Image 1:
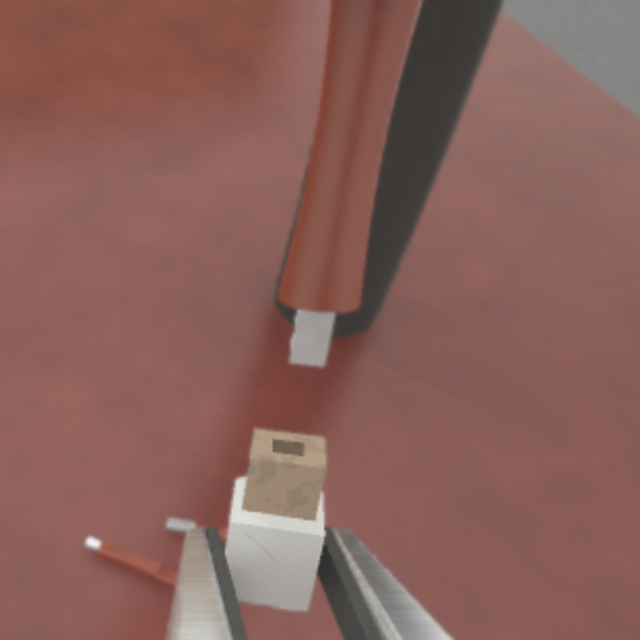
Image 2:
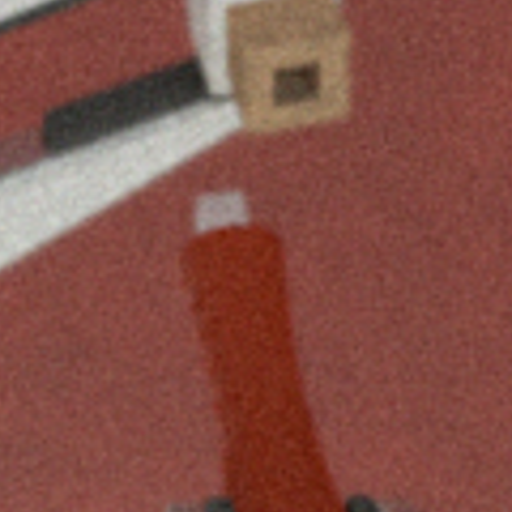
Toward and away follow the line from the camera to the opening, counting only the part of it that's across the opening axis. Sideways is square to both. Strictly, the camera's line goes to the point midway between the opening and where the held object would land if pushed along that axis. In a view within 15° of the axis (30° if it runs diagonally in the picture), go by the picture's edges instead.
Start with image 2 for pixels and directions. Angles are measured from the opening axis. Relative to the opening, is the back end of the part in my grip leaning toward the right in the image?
No
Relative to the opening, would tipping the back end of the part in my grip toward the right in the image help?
Yes
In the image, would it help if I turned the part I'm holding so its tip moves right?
No
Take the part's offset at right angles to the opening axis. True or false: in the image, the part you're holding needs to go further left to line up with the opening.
False
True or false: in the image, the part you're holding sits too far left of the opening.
True
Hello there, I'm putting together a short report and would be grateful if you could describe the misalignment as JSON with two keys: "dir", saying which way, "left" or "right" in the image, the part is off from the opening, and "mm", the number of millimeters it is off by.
{"dir": "left", "mm": 10}
